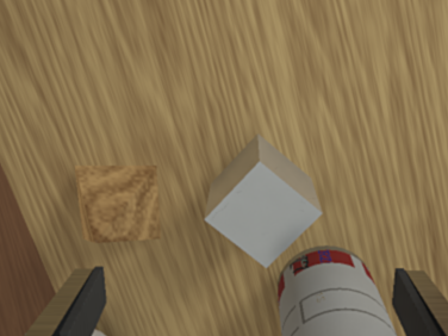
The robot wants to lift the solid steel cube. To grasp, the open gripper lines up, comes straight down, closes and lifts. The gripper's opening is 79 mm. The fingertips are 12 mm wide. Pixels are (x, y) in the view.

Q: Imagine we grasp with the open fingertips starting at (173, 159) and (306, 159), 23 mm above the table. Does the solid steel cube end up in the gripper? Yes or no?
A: No
